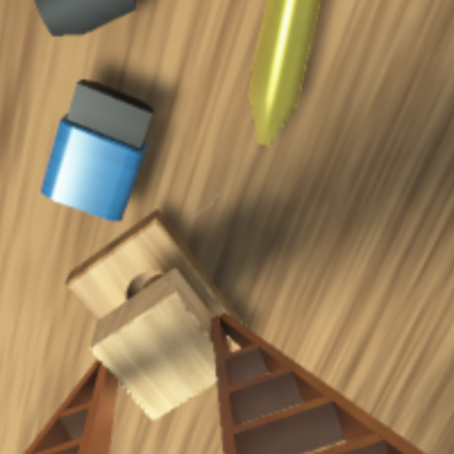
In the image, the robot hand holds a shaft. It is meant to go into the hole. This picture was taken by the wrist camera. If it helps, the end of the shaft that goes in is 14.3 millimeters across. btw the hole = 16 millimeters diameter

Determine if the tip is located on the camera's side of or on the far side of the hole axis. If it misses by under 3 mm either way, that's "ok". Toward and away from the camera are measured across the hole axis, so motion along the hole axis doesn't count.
ok
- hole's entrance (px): (153,296)
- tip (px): (165,296)
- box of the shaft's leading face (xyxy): [140, 273, 191, 319]
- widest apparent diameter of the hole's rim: 55 px
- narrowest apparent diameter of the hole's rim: 51 px
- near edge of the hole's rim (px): (155,270)
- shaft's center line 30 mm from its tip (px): (164,344)
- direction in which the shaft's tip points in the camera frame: [-0.03, -0.48, 0.88]
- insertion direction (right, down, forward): [-0.03, -0.48, 0.87]
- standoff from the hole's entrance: 3.5 mm
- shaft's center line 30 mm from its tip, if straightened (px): (164,345)
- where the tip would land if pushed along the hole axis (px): (166,292)
